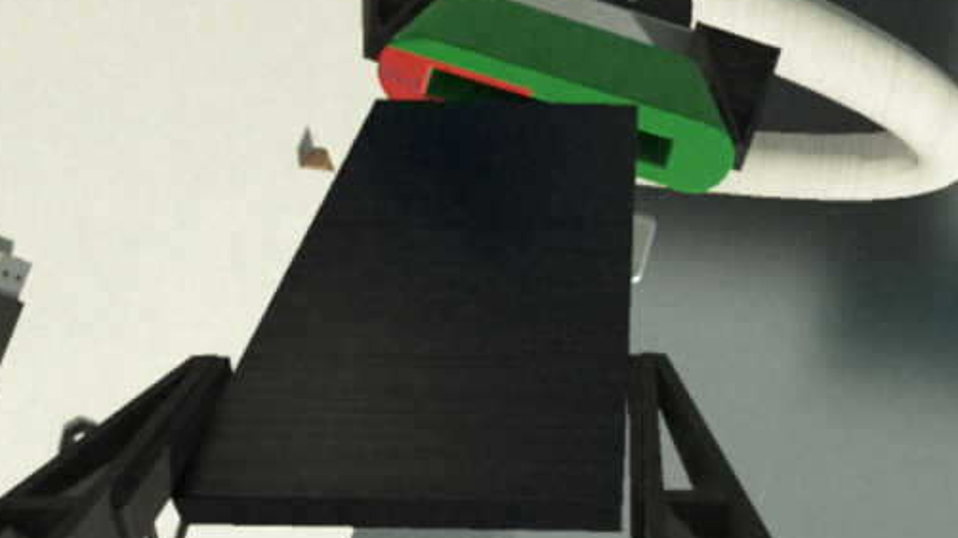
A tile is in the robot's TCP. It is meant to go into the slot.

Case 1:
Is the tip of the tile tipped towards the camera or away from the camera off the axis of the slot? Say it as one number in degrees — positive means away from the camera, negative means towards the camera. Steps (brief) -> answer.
If it were straight, the tile would be seen about 16° from end-on
It's seen about 31° from end-on
Its rear end leans 31 - 16 = 15° away from the camera, so its tip points towards the camera
Answer: -15

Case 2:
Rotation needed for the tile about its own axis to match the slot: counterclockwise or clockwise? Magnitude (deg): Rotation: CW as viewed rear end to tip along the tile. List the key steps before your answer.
Across its tip, its midline runs from (377, 110) to (638, 115)
Matched to the slot, that would run from (377, 75) to (631, 148)
So it's rolled about 17° counterclockwise
Answer: clockwise, 17 deg

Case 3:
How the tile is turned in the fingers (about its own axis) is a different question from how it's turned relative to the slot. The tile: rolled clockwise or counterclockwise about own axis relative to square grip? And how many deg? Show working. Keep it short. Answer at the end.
Across its tip, its midline runs from (377, 110) to (638, 115)
Square in the fingers, that would run from (377, 109) to (638, 116)
So it's rolled about 0°
Answer: 0 deg

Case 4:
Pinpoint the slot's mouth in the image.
(550, 117)

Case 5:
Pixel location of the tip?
(508, 113)

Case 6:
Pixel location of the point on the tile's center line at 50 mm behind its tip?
(465, 270)

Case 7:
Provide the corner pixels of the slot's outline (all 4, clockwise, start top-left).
(430, 66), (672, 140), (663, 165), (423, 94)

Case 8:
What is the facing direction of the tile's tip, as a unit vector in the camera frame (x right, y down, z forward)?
[0.00, -0.58, 0.81]

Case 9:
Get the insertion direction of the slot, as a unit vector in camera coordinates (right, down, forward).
[-0.05, -0.36, 0.93]

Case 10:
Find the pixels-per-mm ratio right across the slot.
4.7

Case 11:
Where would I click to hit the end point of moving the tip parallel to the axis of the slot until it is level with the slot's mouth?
(512, 101)

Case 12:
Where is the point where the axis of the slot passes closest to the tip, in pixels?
(547, 129)

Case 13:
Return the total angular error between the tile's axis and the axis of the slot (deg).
15 deg
